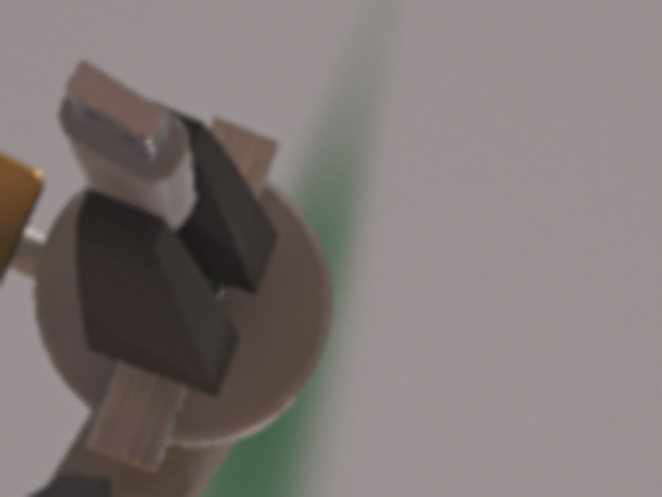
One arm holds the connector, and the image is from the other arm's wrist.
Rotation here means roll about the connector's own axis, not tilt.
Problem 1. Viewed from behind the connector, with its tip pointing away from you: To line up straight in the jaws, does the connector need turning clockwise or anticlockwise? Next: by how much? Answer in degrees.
10.4 deg clockwise

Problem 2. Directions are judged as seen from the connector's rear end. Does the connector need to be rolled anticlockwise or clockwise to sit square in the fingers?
clockwise

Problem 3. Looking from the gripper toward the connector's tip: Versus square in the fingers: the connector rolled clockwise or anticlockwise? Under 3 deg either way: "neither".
anticlockwise
